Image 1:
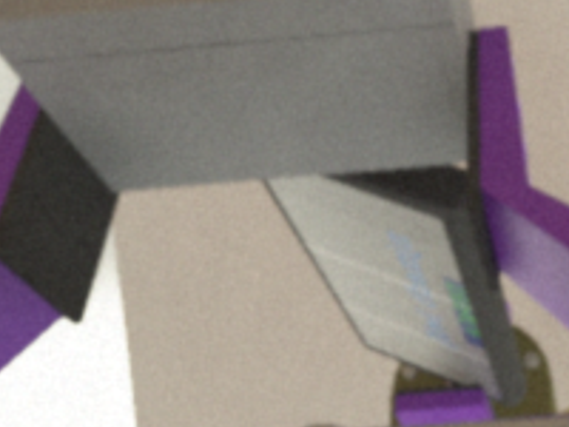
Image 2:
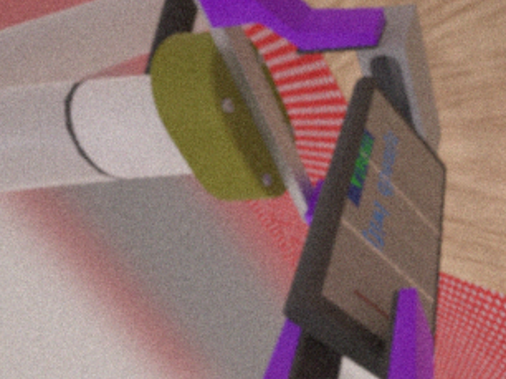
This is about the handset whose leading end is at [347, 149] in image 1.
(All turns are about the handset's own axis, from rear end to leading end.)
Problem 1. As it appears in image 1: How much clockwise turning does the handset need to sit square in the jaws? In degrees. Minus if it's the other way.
-26
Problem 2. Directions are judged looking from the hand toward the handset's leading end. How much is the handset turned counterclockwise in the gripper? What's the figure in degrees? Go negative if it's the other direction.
+26
